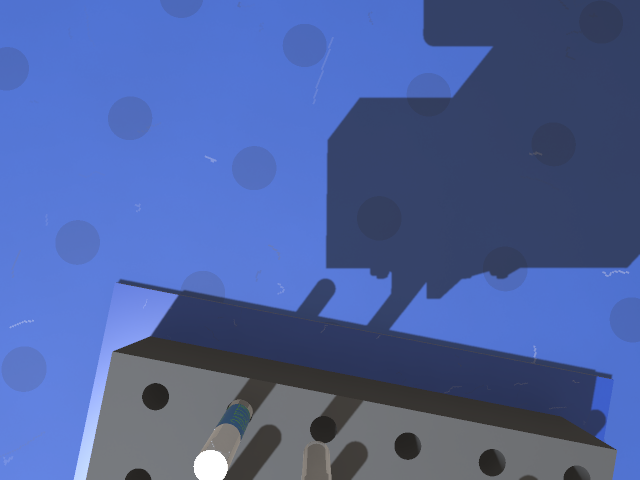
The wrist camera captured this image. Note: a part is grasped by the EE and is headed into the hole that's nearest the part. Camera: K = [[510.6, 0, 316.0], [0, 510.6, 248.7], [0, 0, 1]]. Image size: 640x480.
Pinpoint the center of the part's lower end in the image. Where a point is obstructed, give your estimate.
(316, 453)
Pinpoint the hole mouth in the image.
(323, 429)
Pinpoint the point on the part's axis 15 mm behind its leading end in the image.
(316, 471)
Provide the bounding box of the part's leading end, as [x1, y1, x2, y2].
[304, 441, 328, 465]
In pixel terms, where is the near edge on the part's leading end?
(316, 441)
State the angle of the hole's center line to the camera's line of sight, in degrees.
17°
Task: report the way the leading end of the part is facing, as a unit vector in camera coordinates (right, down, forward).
[0.00, 0.03, 1.00]
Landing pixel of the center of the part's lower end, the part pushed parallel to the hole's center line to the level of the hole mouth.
(316, 441)
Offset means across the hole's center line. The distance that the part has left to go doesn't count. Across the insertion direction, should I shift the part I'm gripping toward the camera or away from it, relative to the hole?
I should shift it toward the camera.
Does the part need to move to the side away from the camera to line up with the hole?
No
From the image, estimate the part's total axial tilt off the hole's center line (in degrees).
0°
